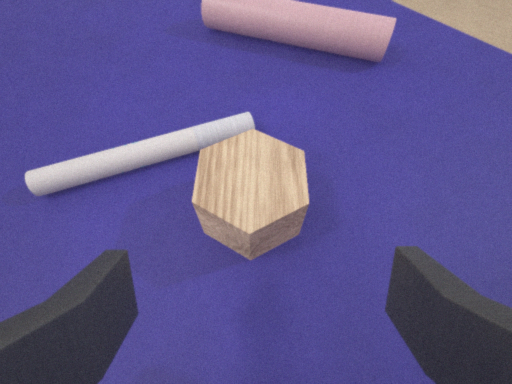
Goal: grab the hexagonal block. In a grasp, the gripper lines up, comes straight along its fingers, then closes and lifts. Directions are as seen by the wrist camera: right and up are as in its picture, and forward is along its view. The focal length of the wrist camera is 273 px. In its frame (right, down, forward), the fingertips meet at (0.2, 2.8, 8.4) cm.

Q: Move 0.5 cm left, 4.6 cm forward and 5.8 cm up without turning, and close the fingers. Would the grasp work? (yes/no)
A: no

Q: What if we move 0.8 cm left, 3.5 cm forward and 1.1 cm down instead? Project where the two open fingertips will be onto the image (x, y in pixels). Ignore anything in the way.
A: (151, 282) and (331, 280)

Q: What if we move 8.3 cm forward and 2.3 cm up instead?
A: (194, 199) and (323, 198)

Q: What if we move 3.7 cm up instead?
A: (133, 164) and (389, 162)

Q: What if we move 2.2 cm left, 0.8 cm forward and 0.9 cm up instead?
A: (78, 249) and (312, 246)

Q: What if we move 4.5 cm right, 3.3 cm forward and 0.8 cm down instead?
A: (272, 276) and (456, 273)

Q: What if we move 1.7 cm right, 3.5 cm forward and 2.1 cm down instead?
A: (207, 304) and (388, 301)

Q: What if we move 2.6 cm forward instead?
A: (162, 261) and (357, 259)

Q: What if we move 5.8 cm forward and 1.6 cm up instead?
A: (183, 215) and (335, 214)
